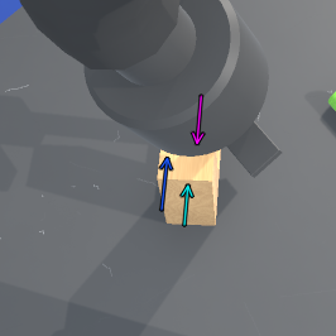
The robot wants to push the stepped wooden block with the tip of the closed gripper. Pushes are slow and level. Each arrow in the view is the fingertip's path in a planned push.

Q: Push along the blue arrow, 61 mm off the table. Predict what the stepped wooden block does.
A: It slides, and turns clockwise by about 30° (seen from above).

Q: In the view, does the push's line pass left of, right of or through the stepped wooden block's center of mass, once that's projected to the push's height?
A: Left of it

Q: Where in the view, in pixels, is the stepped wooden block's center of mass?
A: (191, 173)

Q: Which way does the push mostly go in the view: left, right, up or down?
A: up

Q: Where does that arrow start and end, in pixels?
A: From (161, 209) to (167, 158)
